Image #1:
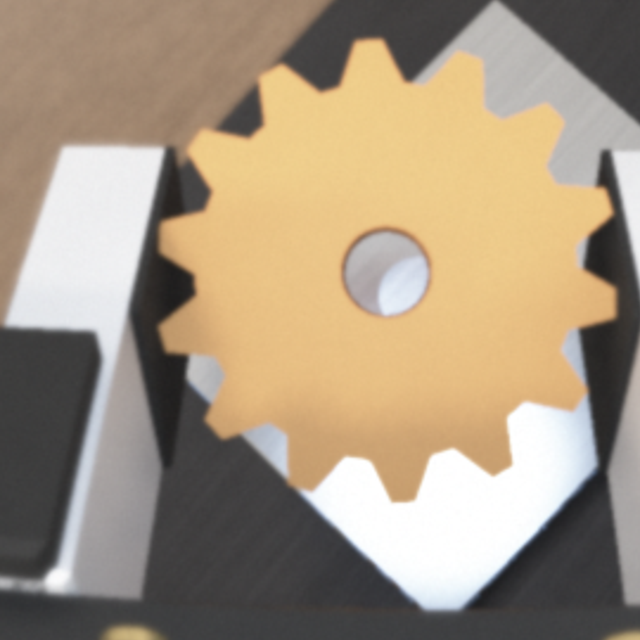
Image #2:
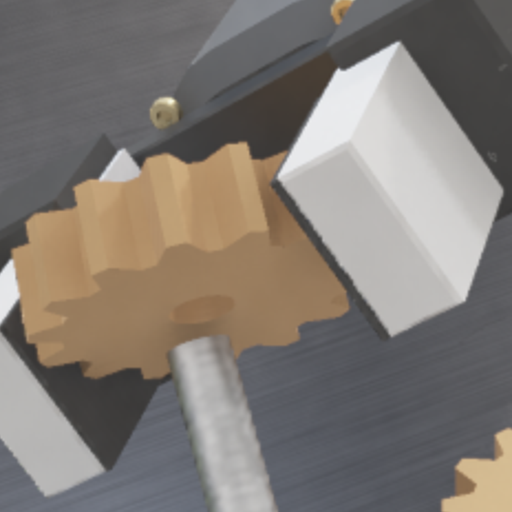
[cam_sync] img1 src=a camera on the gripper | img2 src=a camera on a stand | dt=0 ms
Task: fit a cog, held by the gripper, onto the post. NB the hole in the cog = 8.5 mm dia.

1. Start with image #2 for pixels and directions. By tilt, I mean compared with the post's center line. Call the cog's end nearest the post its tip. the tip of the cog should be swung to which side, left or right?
right

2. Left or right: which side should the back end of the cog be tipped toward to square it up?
Left

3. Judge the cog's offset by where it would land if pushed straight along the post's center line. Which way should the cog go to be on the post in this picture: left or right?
left

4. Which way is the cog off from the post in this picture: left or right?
right

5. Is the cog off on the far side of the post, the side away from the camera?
No

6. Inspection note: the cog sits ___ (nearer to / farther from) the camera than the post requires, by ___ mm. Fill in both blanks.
Nearer to, 3 mm

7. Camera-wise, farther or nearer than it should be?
Nearer

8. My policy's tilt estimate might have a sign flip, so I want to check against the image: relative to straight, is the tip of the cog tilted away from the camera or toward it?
The tip is tilted toward the camera.

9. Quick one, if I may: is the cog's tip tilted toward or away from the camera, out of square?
Toward

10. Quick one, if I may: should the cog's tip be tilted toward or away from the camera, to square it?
Away
